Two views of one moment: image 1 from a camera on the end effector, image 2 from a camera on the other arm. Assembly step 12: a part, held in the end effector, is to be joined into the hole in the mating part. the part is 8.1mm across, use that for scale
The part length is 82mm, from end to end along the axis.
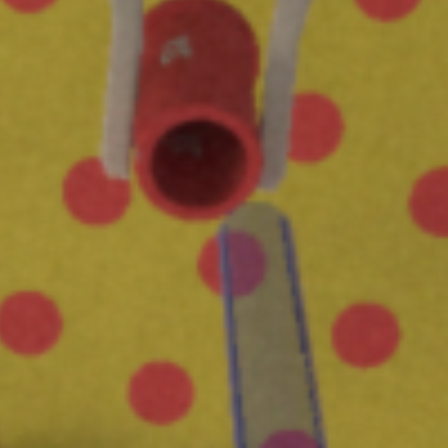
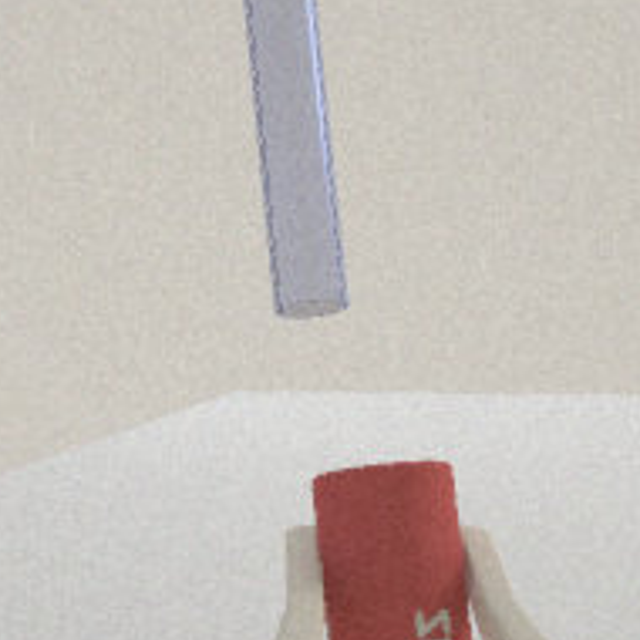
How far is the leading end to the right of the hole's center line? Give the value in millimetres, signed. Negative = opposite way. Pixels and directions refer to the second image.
-6
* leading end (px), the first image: (255, 235)
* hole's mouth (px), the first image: (198, 164)
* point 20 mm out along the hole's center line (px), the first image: (203, 243)
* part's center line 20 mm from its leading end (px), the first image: (266, 328)
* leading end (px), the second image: (312, 308)
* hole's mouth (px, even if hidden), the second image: (381, 470)
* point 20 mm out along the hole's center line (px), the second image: (361, 289)
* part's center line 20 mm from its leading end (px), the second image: (293, 132)
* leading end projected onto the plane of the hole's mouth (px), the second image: (329, 475)
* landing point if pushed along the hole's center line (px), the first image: (246, 164)
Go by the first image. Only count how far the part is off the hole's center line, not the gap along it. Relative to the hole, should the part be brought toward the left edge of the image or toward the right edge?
It should be brought toward the left edge.
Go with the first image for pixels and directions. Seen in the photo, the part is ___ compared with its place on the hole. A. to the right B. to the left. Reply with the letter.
A
